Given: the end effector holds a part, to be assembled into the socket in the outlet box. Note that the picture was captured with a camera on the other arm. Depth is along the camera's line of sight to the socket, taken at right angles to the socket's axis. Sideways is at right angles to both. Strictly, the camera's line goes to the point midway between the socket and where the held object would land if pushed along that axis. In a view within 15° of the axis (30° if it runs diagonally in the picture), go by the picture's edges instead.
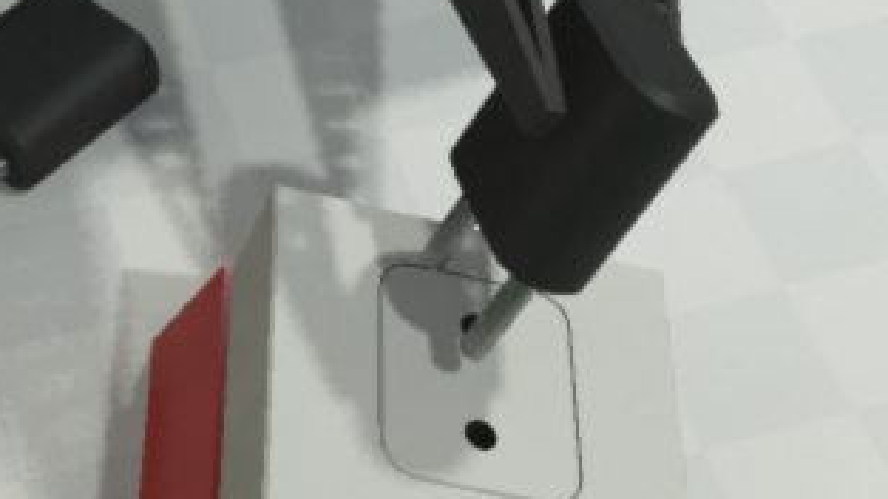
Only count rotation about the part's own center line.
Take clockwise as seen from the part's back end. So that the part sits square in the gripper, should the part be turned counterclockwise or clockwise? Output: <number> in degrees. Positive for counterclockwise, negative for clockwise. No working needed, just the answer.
1
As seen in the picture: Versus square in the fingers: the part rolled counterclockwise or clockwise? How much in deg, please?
Clockwise, 1 degree
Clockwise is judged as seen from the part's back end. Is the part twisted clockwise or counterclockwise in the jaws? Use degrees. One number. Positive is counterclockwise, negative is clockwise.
-1
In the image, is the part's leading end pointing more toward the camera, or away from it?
Away
